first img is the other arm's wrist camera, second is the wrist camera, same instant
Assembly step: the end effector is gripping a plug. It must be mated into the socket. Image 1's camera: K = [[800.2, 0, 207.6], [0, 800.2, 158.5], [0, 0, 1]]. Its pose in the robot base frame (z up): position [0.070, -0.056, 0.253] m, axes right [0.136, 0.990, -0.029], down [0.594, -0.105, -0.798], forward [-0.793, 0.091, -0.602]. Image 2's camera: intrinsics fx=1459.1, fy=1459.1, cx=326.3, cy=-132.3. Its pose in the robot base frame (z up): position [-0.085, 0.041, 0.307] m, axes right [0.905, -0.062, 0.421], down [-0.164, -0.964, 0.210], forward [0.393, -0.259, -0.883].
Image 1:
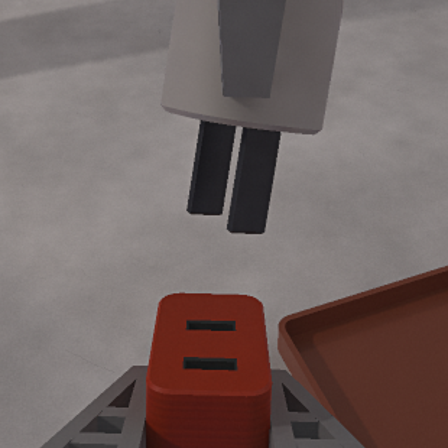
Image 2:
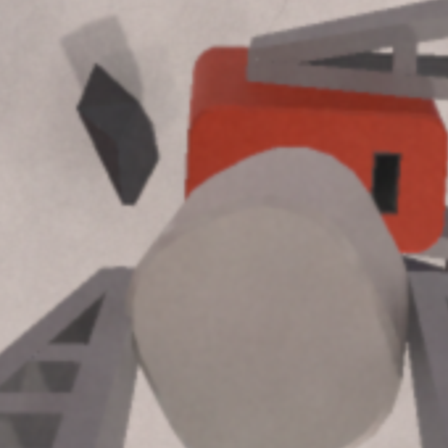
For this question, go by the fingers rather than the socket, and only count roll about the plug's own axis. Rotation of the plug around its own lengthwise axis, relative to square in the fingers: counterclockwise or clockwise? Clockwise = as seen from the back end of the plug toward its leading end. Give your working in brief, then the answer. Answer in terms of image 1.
Across its leading end, its midline runs from (207, 222) to (239, 224)
Square in the fingers, that would run from (204, 220) to (242, 226)
So it's rolled about 29° counterclockwise
Answer: Counterclockwise
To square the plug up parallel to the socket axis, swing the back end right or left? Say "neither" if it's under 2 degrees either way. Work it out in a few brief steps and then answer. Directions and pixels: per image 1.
Leading end at (223, 223)
10 mm back along its center line: (233, 163)
If it were straight, that would be at (225, 164)
The difference has a component of 8.0 px right
At about 6.21 px/mm, that's 8.0 / 6.21 = 1.3 mm
Its back end leans asin(1.3 / 10) = 7° that way, so its leading end points left
Answer: Left
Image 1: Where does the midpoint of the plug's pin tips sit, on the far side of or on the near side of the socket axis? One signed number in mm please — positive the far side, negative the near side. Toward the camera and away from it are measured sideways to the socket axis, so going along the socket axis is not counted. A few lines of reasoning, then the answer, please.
Image 1: leading end at (223, 223), socket at (210, 343)
Image 2: leading end at (307, 227), socket at (336, 181)
Let g be the gap along the axis, d the offset away from image 1's camera, and s the offset to the right in image 1
s ≈ 1.6 mm
In image 1 it looks 19.2 mm out along the axis: 0.88 g + 0.48 d = 19.2
In image 2 it looks -4.3 mm across the axis (right is positive): -0.97 d + 0.25 s = -4.3
Solving: g = 19.2 mm, d = 4.8 mm
Answer: 4.8
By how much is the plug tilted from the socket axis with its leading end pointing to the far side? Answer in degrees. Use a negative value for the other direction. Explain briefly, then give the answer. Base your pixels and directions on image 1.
Leading end at (223, 223)
10 mm back along its center line: (233, 163)
If it were straight, that would be at (225, 164)
The difference has a component of 2.8 px to the far side
At about 1.71 px/mm, that's 2.8 / 1.71 = 1.6 mm
Its back end leans asin(1.6 / 10) = 9° that way, so its leading end points to the near side
Answer: -9
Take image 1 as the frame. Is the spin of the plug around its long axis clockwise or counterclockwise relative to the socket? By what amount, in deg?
Counterclockwise, 31 degrees
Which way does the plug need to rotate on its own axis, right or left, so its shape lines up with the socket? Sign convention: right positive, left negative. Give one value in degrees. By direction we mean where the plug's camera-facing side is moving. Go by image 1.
-31
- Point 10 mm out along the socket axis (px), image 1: (212, 287)
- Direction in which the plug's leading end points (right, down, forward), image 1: [-0.15, 0.98, 0.11]
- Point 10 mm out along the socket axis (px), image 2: (342, 211)
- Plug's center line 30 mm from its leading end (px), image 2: (273, 310)
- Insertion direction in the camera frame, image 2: [-0.06, -0.16, 0.99]
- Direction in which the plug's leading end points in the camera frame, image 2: [0.09, -0.02, 1.00]
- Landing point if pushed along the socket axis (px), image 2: (299, 167)
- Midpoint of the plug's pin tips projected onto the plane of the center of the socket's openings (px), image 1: (220, 329)
